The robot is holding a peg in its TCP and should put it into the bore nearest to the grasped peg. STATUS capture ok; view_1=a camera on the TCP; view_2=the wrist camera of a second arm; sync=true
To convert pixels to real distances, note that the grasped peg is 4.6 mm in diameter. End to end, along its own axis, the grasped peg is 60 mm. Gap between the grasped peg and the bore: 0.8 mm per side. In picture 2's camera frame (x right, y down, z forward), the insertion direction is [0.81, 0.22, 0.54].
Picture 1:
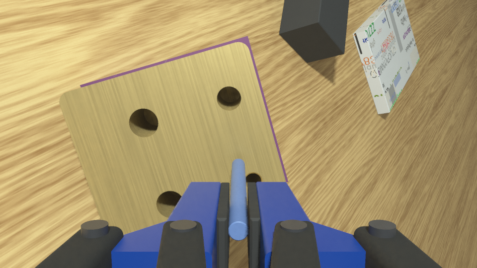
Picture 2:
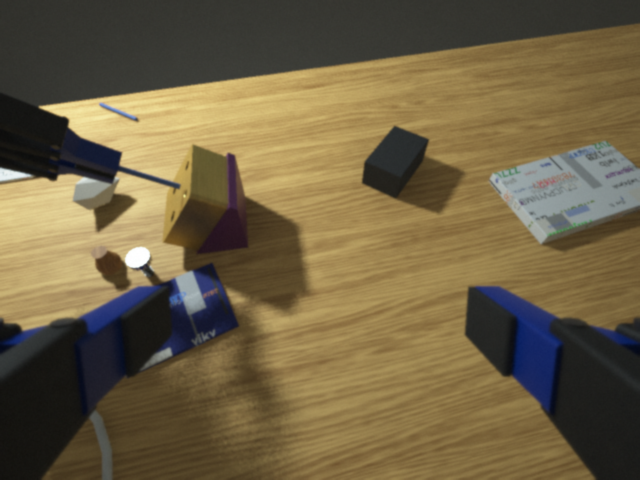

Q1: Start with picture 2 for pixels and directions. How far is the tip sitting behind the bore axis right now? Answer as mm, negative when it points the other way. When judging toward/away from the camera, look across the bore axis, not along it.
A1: 8.2

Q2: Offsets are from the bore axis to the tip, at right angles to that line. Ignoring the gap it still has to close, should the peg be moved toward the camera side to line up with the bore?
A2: Yes

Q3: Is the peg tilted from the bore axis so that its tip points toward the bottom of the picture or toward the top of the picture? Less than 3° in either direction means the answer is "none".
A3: none

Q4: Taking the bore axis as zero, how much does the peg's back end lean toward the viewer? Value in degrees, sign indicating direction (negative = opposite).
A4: 0
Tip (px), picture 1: [238, 164]
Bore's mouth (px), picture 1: [253, 181]
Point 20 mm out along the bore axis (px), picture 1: [255, 199]
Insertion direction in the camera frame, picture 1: [0.00, -0.18, 0.98]
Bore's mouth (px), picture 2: [185, 193]
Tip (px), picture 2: [179, 186]
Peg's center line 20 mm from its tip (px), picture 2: [154, 179]
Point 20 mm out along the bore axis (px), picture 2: [159, 185]
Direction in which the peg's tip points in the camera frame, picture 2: [0.81, 0.22, 0.54]
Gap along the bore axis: 3.9 mm
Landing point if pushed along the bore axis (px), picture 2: [184, 188]
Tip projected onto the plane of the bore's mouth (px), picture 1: [238, 162]

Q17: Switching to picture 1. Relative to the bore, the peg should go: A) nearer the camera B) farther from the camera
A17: B

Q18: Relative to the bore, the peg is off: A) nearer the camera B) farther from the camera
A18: A

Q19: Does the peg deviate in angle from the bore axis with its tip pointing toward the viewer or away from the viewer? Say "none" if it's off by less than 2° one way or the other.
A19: none
